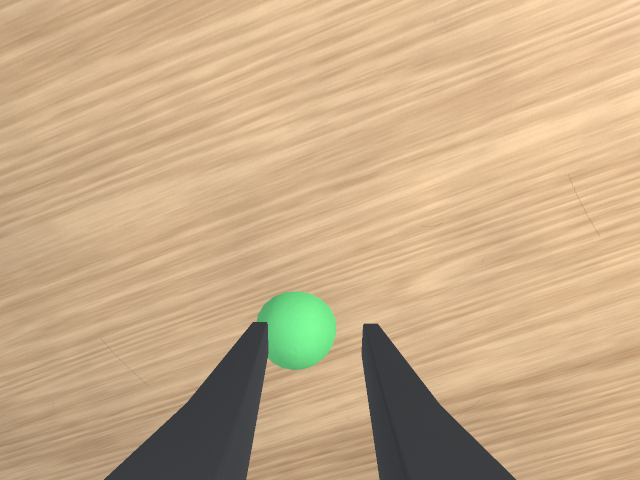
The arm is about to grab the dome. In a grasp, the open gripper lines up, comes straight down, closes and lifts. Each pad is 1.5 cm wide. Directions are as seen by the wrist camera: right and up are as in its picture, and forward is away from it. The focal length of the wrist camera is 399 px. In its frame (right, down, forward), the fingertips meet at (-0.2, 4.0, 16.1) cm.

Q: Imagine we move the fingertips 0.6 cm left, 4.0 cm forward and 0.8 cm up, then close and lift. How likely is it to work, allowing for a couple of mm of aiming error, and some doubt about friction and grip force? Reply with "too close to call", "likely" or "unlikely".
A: unlikely

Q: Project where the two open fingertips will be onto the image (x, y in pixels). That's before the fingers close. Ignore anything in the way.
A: (265, 302) and (341, 303)
